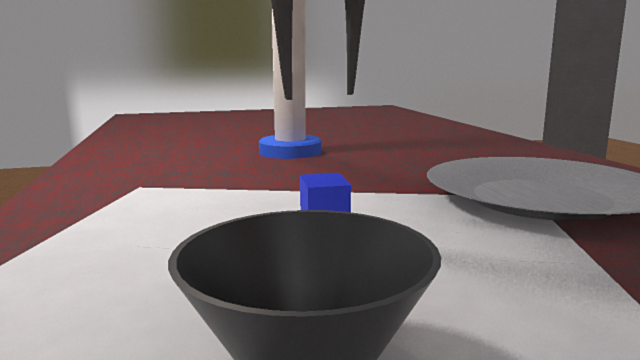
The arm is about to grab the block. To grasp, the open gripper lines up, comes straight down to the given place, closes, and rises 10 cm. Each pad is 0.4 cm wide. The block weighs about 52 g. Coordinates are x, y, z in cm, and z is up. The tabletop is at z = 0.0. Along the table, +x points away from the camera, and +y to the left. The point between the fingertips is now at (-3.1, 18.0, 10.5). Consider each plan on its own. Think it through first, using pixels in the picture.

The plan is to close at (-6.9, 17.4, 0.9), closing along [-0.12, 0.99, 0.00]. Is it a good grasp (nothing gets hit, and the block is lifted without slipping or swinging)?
Open fingertips: (290, 223) and (367, 220)
Their height above the table: 0.9 cm
Way in: clear.
Between the pads: nothing. They close 0.4 cm to the side of it.
Answer: No

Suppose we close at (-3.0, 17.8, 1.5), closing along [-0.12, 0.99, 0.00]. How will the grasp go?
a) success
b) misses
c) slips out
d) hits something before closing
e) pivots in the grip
Open fingertips: (288, 202) and (358, 199)
Their height above the table: 1.5 cm
Way in: clear.
The fingers overlap it by 2.2 cm from their tips.
Width at the pads: 3.4 cm
Once gripped, the pads press on it head-on.
Weight: about 52 g
Center of mass: (324, 200), 1.0 cm horizontally from the middle of where it's gripped
The pads can hold that.
Answer: a
